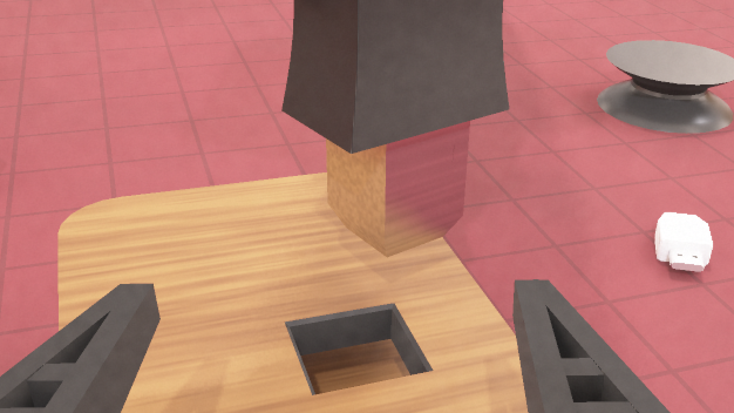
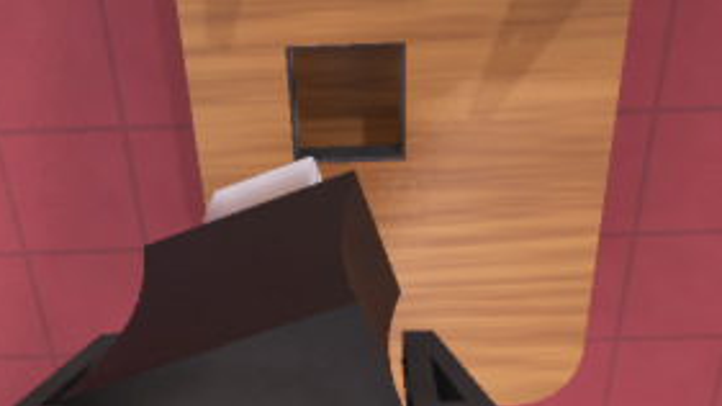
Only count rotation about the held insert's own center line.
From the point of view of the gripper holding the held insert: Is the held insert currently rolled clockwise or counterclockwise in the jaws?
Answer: counterclockwise
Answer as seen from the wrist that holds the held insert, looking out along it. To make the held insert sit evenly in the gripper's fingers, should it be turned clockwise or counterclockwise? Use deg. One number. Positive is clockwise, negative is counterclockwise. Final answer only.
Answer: +20
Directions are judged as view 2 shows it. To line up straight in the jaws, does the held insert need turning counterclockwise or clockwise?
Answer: clockwise
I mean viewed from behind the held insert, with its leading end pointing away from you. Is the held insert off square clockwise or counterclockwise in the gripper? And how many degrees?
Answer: counterclockwise, 20°
